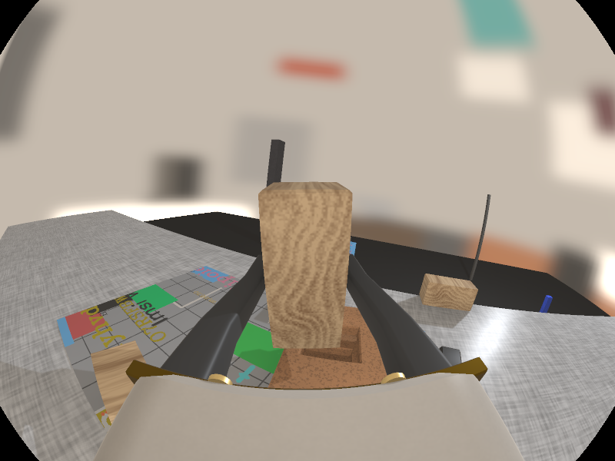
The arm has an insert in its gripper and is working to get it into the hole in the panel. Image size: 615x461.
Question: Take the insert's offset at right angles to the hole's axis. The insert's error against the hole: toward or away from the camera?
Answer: Toward
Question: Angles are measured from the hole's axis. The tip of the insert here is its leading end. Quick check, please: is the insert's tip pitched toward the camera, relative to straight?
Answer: No
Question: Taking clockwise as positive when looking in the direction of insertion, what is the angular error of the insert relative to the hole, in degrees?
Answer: -10°
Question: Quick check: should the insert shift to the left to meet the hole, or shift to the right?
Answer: It should shift to the right.
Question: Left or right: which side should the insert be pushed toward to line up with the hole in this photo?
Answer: right
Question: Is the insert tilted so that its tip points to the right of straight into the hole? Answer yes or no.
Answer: yes
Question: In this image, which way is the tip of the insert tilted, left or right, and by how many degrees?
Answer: Right, 5 degrees
